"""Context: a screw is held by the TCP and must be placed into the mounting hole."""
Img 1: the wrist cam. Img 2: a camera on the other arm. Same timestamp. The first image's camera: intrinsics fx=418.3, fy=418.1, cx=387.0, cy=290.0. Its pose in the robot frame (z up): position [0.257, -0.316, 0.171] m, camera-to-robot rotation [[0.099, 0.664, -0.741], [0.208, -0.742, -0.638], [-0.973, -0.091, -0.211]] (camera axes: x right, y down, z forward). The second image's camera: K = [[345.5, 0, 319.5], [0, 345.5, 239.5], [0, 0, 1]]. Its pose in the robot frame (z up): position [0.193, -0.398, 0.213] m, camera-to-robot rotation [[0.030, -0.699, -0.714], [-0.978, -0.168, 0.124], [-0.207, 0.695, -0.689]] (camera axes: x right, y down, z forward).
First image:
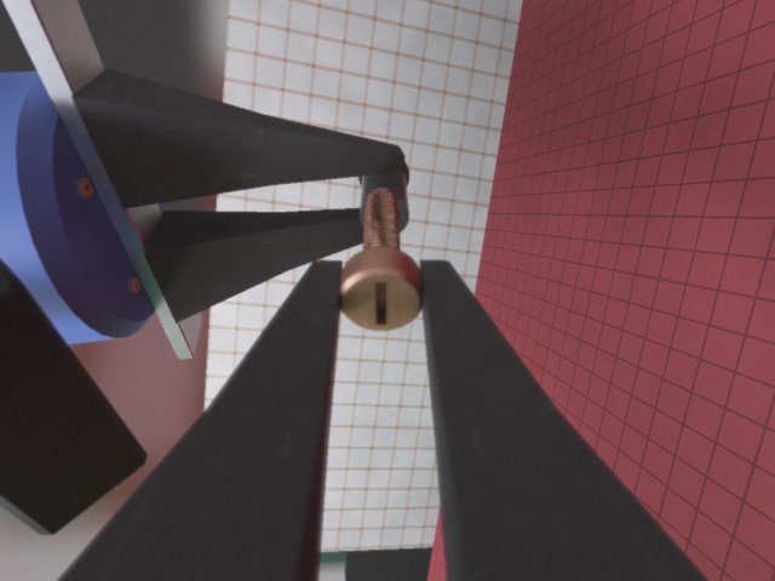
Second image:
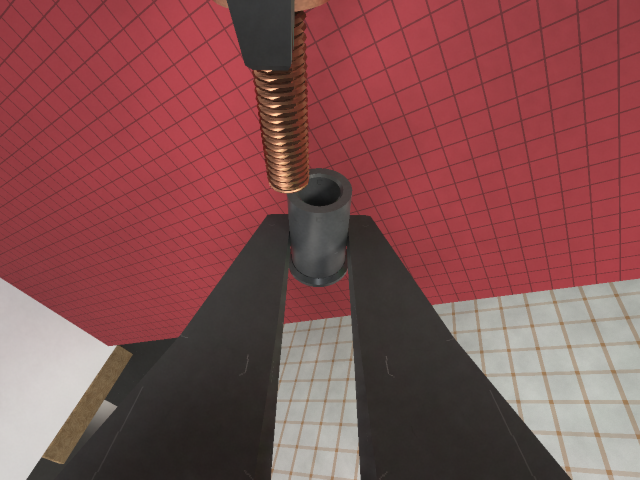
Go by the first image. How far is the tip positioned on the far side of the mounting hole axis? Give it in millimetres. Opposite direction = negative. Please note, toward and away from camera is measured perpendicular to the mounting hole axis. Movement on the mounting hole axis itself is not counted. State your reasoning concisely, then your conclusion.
The first image: tip at (381, 201), mounting hole at (384, 216)
The second image: tip at (288, 180), mounting hole at (319, 189)
Let g be the gap along the axis, d the offset away from the first image's camera, and s the offset to the right in the first image
s ≈ -0.8 mm
In the first image it looks -4.5 mm out along the axis: 0.51 g + 0.86 d = -4.5
In the second image it looks 2.0 mm out along the axis: 0.74 g + 0.67 s = 2.0
Solving: g = 3.4 mm, d = -7.3 mm
Final answer: -7.3
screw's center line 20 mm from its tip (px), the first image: (381, 238)
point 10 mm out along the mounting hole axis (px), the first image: (384, 233)
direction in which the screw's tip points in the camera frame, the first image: [-0.01, -0.65, 0.76]
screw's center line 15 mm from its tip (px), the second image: (284, 123)
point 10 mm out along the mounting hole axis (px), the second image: (319, 155)
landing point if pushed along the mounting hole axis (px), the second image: (289, 191)
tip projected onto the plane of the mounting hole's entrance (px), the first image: (381, 196)
